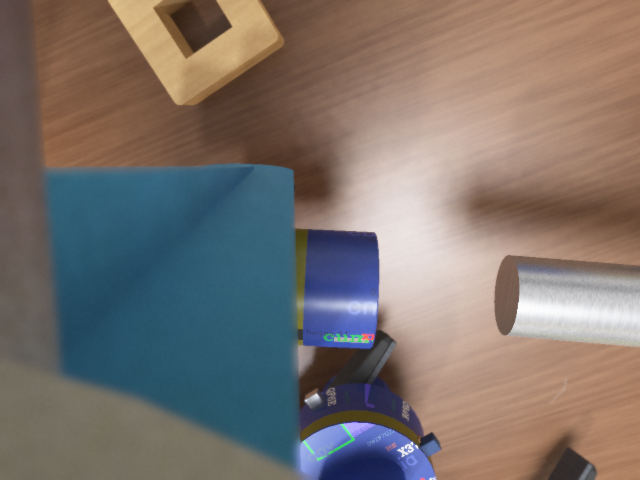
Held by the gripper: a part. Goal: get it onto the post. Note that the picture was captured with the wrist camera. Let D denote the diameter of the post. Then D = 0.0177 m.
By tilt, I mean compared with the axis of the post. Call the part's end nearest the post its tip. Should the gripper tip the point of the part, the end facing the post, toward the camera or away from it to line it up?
Toward the camera

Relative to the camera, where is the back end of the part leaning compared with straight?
Toward the camera

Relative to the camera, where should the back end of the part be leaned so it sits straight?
Away from the camera

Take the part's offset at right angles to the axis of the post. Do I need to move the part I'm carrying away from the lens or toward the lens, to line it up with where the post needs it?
I need to move it away from the lens.

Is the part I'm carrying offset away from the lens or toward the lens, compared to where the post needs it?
It's offset toward the lens.

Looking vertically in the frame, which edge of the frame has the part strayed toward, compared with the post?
The bottom edge

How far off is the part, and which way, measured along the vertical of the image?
1 mm toward the bottom

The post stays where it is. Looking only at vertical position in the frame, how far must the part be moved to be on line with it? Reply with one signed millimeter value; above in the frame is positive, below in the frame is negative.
+1 mm

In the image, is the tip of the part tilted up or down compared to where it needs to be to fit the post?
up

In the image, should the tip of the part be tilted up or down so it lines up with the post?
down

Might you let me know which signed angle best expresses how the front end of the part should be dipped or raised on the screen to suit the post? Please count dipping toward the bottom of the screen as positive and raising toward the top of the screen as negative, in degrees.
+2°
